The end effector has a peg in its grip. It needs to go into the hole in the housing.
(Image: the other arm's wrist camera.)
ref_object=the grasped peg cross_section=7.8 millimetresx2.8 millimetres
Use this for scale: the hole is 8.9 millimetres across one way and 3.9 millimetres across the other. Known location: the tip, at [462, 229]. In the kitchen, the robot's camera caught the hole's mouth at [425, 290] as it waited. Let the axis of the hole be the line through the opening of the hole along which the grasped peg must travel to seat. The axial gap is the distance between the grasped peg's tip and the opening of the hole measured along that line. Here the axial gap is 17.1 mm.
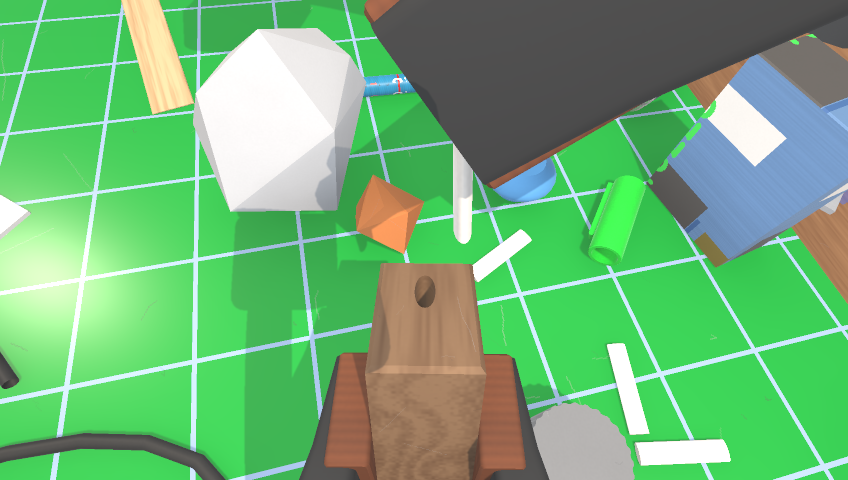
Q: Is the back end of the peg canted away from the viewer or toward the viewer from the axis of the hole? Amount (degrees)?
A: Toward, 1.7°

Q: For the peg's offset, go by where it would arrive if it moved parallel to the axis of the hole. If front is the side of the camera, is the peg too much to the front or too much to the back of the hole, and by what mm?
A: Too much to the front, 4.4 mm.
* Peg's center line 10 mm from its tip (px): [462, 171]
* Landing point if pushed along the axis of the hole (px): [457, 308]
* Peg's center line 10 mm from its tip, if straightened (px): [466, 170]
